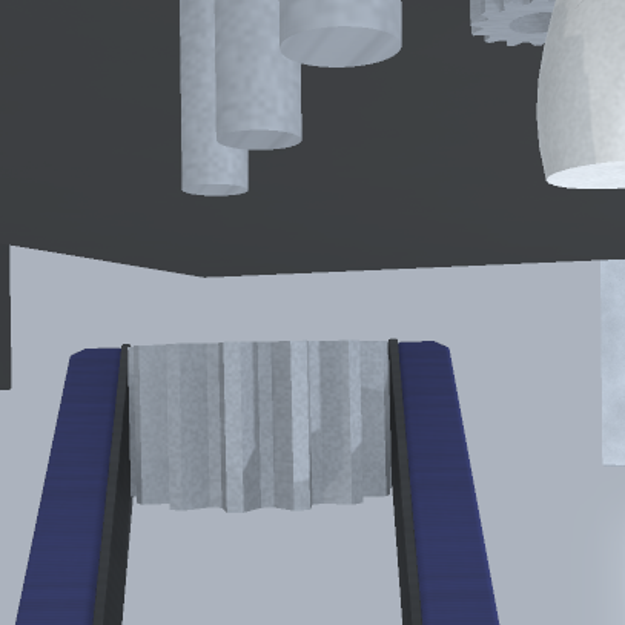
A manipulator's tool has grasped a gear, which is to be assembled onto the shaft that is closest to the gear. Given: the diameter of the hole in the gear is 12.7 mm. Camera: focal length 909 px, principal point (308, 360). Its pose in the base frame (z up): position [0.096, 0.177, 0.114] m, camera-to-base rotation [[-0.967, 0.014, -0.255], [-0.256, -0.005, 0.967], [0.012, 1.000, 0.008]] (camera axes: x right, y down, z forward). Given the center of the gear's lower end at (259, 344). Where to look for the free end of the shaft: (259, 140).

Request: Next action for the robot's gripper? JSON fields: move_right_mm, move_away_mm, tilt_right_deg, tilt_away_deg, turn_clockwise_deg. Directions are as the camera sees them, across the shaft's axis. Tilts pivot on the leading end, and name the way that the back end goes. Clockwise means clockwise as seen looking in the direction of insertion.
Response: {"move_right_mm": 0.2, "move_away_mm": -0.8, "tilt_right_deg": -1, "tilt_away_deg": 1, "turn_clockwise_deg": 0}
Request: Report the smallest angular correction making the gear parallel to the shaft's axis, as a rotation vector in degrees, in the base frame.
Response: [-1, 0, 0]
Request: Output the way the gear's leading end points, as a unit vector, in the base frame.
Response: [0.01, 0.01, -1.00]
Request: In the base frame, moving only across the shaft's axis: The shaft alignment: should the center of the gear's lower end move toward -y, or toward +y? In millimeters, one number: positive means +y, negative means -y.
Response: -1
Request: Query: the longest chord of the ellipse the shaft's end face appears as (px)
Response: 85 px
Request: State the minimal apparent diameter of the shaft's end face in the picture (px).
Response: 20 px
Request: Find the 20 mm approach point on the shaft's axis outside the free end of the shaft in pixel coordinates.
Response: (261, 318)
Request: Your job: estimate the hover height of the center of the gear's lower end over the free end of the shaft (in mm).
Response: 23 mm
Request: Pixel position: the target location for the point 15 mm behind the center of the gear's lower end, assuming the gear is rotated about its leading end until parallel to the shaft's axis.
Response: (261, 476)
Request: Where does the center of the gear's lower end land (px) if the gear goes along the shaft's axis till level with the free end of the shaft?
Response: (257, 141)
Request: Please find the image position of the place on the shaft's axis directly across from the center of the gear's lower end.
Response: (261, 344)
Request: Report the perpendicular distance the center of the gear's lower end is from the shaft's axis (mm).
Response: 1 mm
